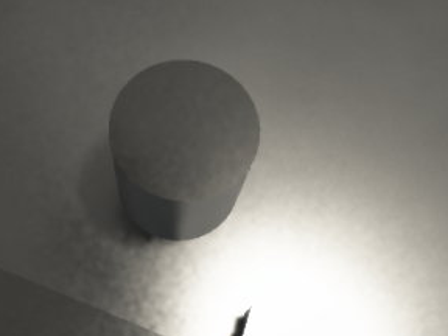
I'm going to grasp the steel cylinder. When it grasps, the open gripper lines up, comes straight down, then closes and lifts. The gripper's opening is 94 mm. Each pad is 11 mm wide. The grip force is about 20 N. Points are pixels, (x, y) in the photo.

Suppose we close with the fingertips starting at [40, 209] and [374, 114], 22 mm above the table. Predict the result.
It's held firmly, and lifts cleanly.
